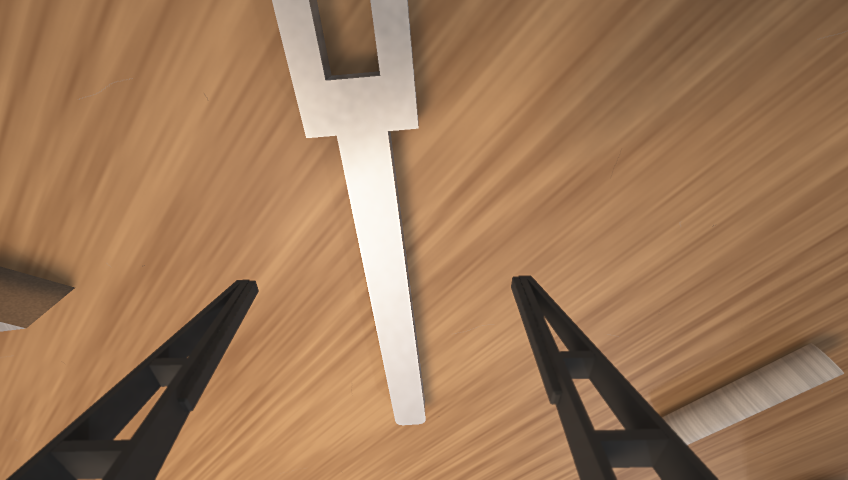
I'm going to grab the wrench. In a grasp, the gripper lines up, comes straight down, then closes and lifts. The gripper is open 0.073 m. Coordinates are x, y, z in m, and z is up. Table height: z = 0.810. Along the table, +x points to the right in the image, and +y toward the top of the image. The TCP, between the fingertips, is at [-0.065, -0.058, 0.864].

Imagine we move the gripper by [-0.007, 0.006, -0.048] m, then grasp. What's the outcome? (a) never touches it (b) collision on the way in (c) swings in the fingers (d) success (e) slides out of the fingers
d
